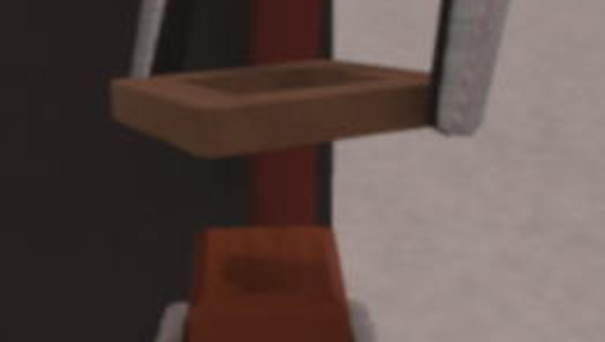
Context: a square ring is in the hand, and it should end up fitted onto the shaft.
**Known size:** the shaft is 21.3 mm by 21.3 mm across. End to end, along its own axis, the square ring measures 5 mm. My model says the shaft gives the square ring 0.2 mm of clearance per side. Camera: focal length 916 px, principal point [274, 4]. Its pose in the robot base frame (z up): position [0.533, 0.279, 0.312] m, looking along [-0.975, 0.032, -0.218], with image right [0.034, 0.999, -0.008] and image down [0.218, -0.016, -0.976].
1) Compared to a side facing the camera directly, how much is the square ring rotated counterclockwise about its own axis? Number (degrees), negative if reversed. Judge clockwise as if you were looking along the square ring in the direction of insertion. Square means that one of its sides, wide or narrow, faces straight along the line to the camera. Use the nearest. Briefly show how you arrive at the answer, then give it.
Across its leading end, its midline runs from [150, 135] to [396, 104]
Square to the camera, that would run from [144, 125] to [418, 112]
So it's rolled about 26° counterclockwise
Final answer: 26
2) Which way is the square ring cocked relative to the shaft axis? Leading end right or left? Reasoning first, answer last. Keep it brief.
Leading end at [281, 119]
10 mm back along its center line: [277, 45]
If it were straight, that would be at [281, 48]
The difference has a component of 3.5 px left
At about 7.54 px/mm, that's 3.5 / 7.54 = 0.5 mm
Its rear end leans asin(0.5 / 10) = 3° that way, so its leading end points right
Final answer: right
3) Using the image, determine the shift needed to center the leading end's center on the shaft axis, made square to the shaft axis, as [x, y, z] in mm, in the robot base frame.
[-1.4, -1.9, 0.1]
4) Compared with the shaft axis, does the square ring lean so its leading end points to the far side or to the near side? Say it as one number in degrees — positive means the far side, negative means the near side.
-14
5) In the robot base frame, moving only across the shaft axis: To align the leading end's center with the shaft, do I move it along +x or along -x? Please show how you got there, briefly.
Move right ≈ -2.0 mm, along [0.03, 1.00, -0.01]
Move to the far side ≈ 1.3 mm, along [-1.00, 0.03, 0.06]
x: -2.0 × 0.03 + 1.3 × -1.0 = -1.4 mm
Final answer: -x
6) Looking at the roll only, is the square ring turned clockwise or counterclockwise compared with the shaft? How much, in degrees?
counterclockwise, 24 degrees
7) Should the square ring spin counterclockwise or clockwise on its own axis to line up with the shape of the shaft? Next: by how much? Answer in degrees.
clockwise, 24 degrees
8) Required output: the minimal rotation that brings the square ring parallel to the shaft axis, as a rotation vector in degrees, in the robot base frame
[-2, 14, 0]
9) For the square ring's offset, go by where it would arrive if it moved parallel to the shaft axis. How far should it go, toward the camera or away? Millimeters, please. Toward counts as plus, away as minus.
-1.3 mm
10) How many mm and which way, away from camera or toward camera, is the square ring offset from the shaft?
1.3 mm toward the camera.
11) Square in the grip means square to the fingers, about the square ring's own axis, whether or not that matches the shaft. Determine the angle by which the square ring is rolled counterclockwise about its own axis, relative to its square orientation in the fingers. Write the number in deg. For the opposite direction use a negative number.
-28
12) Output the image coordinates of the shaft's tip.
[267, 258]
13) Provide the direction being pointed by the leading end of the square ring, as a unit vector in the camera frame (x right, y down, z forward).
[0.05, 1.00, 0.03]
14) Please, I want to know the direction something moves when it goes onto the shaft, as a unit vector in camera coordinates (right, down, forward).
[0.00, 0.96, 0.27]
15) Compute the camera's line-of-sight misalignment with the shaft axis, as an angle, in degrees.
59 degrees
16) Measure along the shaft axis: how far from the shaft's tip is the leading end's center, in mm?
21.8 mm
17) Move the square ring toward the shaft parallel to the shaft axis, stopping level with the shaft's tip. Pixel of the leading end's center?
[281, 263]
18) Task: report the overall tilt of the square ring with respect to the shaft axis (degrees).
14 degrees
